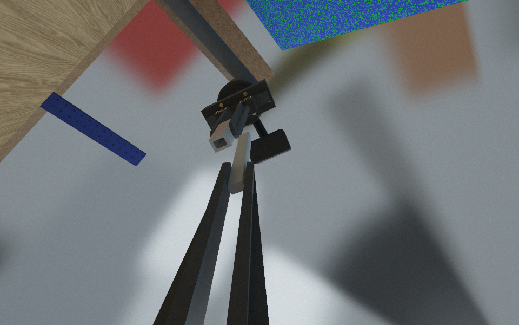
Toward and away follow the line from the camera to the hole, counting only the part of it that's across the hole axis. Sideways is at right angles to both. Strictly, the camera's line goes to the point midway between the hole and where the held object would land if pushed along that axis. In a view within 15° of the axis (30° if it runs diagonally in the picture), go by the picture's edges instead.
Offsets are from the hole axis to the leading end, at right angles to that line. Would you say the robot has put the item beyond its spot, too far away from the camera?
No
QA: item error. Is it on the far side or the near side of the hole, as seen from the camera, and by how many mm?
Near side, 13 mm
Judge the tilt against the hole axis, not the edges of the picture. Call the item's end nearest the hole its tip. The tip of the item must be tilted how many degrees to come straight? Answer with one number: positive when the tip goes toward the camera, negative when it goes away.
-1.8°
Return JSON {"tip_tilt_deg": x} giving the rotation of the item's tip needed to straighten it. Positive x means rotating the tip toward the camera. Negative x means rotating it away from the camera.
{"tip_tilt_deg": -1.8}
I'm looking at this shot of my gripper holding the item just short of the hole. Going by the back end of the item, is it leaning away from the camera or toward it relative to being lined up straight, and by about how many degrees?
Away from the camera, 1.8°
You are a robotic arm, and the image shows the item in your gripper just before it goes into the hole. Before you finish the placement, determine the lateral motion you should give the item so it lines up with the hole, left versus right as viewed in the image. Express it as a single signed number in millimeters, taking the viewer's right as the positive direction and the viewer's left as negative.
-16 mm
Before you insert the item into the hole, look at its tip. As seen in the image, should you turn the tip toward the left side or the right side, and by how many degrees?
The right side, 1.6 degrees
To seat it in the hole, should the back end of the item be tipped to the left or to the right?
left
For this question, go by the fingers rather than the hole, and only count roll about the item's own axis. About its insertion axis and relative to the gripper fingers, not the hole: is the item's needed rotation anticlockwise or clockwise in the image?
clockwise
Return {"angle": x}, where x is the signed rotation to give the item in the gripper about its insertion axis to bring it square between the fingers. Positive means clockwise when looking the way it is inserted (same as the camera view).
{"angle": 22.0}
